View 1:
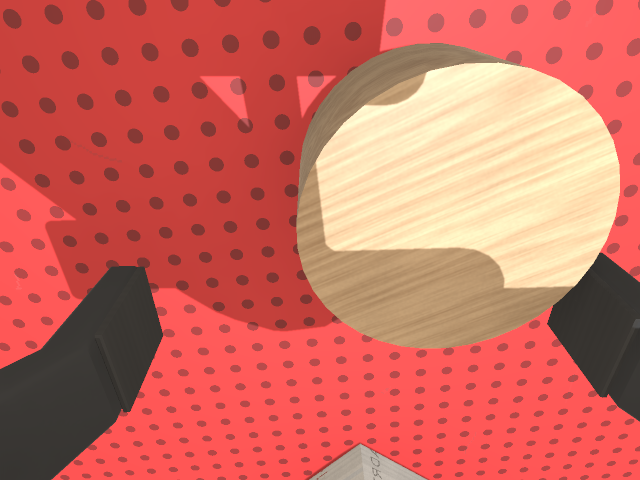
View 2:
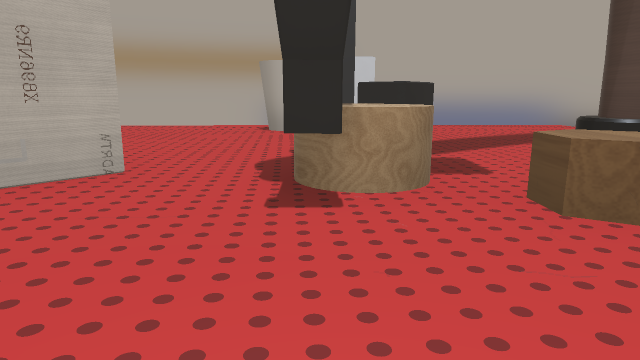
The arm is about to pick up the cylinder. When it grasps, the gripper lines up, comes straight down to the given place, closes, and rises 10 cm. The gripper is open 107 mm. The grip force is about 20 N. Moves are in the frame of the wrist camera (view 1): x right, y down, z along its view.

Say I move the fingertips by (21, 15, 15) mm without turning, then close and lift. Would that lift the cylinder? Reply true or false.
false

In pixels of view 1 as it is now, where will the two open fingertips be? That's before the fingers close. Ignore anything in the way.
(242, 343) and (598, 332)

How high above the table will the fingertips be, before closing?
21 mm

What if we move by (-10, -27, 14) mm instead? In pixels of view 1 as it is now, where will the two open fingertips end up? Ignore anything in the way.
(140, 204) and (497, 194)

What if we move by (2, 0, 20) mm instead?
(187, 292) and (528, 282)
